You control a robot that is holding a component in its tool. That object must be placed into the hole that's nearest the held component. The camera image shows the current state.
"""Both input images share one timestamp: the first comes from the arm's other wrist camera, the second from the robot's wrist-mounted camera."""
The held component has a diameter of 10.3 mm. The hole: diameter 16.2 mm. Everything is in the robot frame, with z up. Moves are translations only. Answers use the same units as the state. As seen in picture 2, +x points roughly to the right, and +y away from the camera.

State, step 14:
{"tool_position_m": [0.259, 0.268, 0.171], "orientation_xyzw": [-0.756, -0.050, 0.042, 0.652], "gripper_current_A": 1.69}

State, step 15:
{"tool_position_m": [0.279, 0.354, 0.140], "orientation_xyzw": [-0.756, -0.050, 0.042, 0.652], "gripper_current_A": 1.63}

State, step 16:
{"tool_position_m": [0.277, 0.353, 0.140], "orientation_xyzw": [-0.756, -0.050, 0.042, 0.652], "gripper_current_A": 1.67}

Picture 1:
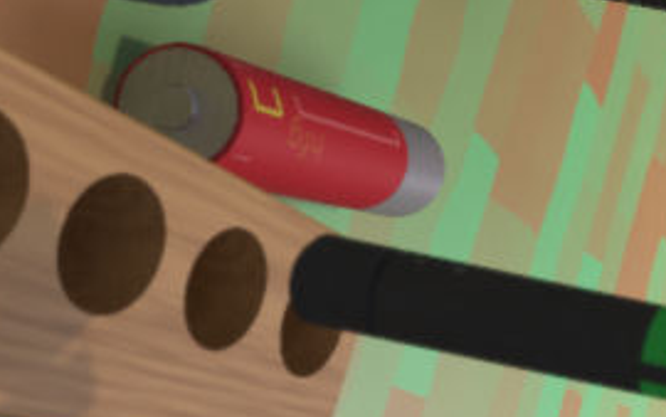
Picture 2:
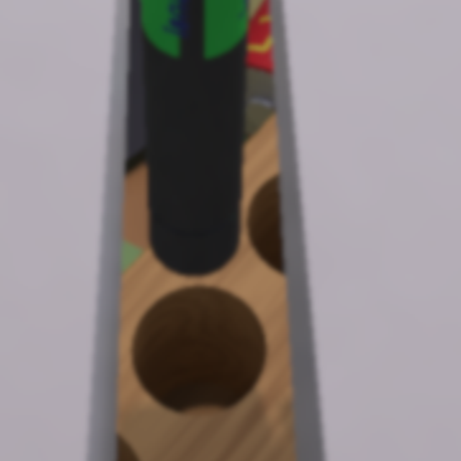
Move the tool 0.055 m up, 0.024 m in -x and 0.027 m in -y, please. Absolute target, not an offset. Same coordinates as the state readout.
[0.253, 0.326, 0.195]
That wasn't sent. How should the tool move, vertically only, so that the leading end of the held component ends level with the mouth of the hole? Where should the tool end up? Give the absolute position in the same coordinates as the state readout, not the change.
[0.277, 0.353, 0.118]
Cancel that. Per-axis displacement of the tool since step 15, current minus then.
[-0.002, -0.001, 0.000]
